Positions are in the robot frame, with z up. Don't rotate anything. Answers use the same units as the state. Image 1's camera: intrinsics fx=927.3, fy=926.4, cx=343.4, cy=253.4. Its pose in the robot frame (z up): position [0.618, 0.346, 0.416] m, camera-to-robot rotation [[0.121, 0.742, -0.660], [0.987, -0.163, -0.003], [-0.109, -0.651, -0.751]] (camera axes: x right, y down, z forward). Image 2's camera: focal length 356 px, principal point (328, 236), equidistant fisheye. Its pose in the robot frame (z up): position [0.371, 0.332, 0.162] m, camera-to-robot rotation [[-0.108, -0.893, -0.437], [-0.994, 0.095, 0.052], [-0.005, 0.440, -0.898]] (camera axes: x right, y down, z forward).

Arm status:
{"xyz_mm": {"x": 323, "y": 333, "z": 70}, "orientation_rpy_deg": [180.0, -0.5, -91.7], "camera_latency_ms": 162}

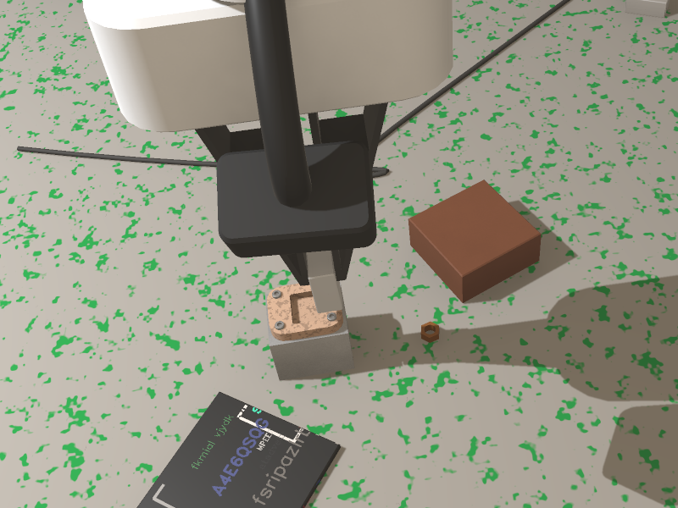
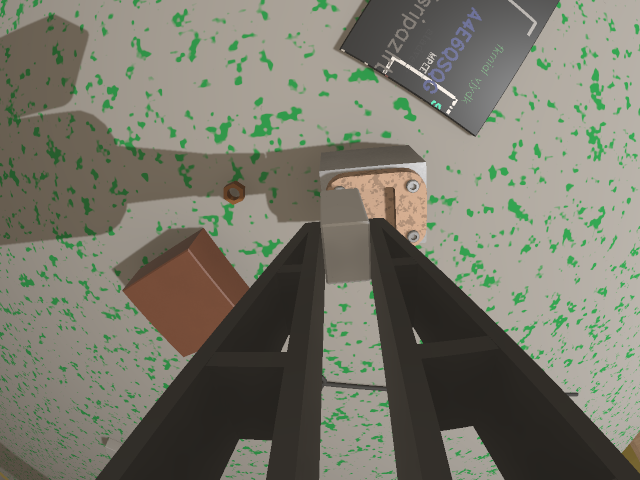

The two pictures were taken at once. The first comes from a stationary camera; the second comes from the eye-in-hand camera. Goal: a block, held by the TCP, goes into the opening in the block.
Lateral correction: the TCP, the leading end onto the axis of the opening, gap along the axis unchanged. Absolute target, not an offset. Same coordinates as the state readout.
{"x": 318, "y": 319, "z": 70}
